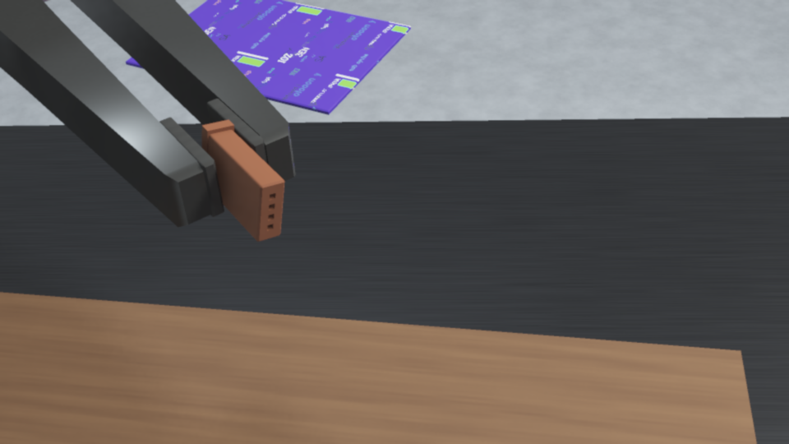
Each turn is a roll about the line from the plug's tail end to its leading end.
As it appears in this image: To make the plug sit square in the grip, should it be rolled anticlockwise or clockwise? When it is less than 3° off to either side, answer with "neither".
Anticlockwise
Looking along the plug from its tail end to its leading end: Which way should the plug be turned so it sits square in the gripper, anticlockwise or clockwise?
Clockwise
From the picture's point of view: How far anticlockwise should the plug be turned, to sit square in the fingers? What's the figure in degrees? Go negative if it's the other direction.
+11.2
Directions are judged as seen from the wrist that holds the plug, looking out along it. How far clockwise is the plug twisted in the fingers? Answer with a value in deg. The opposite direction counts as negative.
-11.2
